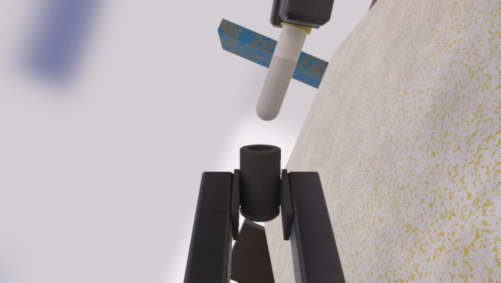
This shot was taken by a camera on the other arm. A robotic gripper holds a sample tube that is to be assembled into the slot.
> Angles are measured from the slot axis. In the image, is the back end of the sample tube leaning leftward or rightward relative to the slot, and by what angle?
Rightward, 18.5°
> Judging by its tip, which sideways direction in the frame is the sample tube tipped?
Left
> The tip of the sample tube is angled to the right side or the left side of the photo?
It is angled to the left side.
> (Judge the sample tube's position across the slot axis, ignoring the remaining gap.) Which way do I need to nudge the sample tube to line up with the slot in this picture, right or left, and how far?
Left, 1.3 mm
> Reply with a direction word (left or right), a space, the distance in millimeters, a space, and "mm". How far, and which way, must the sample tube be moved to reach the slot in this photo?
left 1.3 mm
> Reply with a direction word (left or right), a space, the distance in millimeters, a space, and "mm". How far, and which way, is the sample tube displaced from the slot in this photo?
right 1.3 mm
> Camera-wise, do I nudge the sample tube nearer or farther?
nearer
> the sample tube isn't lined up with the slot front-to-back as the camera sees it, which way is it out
back, away from the camera
